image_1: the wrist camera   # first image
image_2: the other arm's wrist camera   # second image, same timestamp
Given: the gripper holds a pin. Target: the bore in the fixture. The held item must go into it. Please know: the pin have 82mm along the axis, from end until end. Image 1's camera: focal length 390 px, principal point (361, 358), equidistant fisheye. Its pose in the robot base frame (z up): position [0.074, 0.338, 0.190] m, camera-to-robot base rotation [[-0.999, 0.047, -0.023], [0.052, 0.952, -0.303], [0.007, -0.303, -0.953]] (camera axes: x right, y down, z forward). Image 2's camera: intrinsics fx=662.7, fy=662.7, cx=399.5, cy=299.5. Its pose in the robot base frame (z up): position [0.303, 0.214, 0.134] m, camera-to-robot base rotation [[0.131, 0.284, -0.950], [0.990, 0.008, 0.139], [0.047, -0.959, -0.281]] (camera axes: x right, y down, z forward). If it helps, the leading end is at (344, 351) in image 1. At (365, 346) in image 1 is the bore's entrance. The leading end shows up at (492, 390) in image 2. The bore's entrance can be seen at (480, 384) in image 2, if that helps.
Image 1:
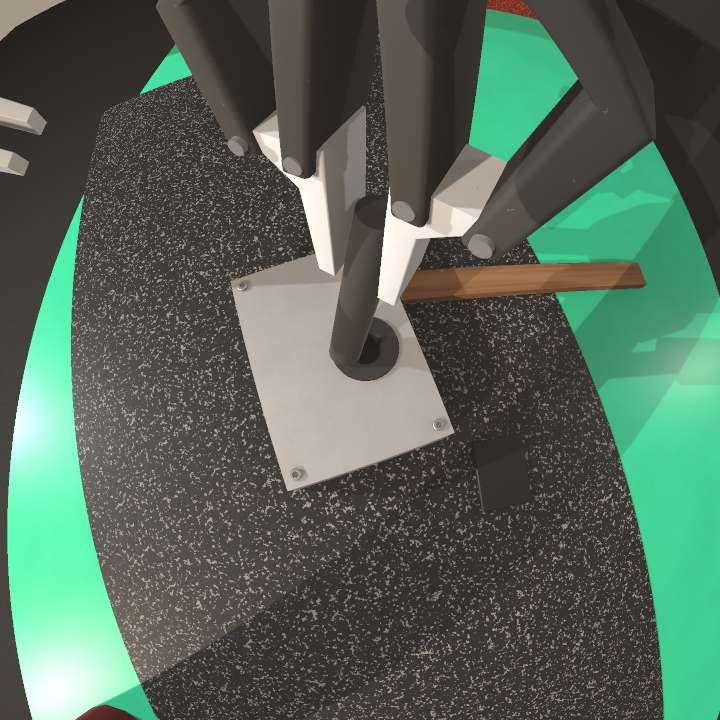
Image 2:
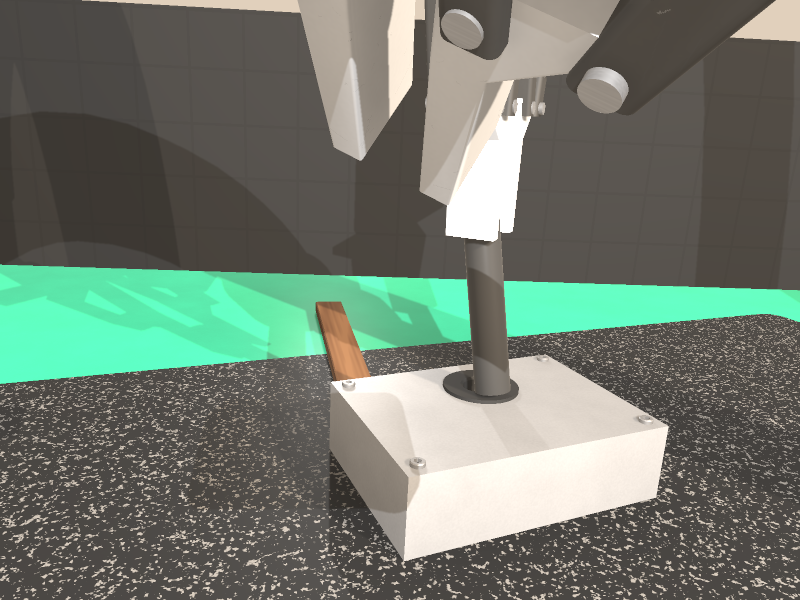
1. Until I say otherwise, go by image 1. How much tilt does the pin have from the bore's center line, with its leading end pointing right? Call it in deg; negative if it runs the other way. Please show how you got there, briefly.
Leading end at (344, 351)
50 mm back along its center line: (362, 284)
If it were straight, that would be at (339, 300)
The difference has a component of 23.1 px right
At about 3.2 px/mm, that's 23.1 / 3.2 = 7.2 mm
Its top leans asin(7.2 / 50) = 8° that way, so its leading end points left
So: -8
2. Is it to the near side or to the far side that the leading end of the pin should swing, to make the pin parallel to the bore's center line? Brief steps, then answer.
Leading end at (344, 351)
50 mm back along its center line: (362, 284)
If it were straight, that would be at (339, 300)
The difference has a component of 16.5 px to the far side
At about 2.82 px/mm, that's 16.5 / 2.82 = 5.9 mm
Its top leans asin(5.9 / 50) = 7° that way, so its leading end points to the near side
So: Far side
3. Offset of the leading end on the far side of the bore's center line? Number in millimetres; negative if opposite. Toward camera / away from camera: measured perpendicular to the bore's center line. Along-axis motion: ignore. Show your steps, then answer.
Image 1: leading end at (344, 351), bore at (365, 346)
Image 2: leading end at (492, 390), bore at (480, 384)
Let g be the gap along the axis, d the offset away from image 1's camera, and s the offset to the right in image 1
s ≈ -8.8 mm
In image 1 it looks -2.5 mm out along the axis: 0.33 g + 0.94 d + 0.07 s = -2.5
In image 2 it looks -1.8 mm out along the axis: 0.92 g - 0.1 d + 0.38 s = -1.8
Solving: g = 1.4 mm, d = -2.5 mm
So: -2.5
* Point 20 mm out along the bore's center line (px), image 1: (365, 329)
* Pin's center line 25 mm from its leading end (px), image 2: (488, 326)
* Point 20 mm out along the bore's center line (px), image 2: (484, 336)
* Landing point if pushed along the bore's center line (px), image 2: (492, 393)
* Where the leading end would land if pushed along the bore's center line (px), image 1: (345, 352)
